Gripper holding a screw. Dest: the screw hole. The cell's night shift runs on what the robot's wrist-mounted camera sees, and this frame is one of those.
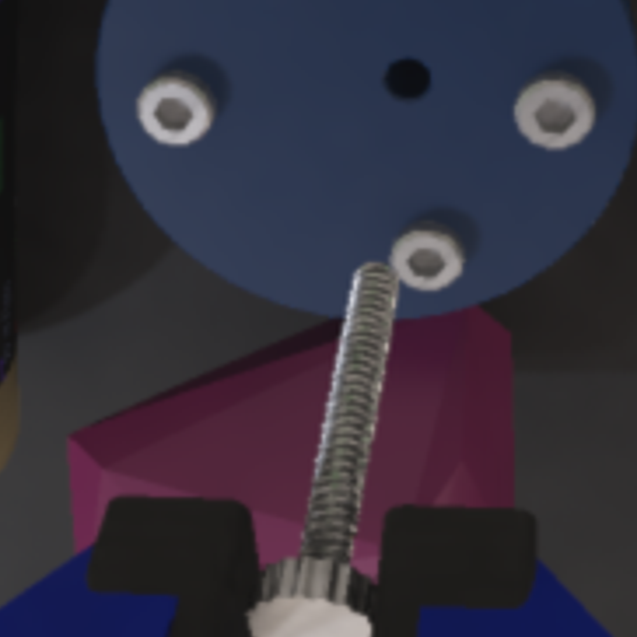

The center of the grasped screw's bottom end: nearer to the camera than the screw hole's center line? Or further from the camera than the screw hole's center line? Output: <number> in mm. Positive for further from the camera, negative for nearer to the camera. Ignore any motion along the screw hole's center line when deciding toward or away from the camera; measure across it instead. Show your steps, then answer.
Tip at [377, 277], screw hole at [408, 79]
Gap along the axis ≈ 31.9 mm
Pushed straight in, it lands at [413, 74]
Its miss has a component of 6.4 px nearer to the camera
Scale that way ≈ 10.19 px/mm
Offset = 6.4 / 10.19 = 0.6 mm
=> -0.6
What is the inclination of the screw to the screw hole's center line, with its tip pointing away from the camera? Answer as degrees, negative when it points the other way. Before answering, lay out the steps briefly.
If it were straight, the screw would be seen about 35° from end-on
It's seen about 44° from end-on
Its back end leans 44 - 35 = 9° further from the camera, so its tip points nearer to the camera
=> -9
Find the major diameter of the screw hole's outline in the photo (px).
45 px
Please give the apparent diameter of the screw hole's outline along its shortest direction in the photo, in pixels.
40 px
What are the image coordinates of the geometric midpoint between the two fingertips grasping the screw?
[323, 555]
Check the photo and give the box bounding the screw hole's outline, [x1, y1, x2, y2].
[385, 59, 430, 99]
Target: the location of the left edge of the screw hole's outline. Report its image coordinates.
[385, 76]
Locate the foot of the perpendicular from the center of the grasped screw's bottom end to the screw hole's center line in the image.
[370, 283]
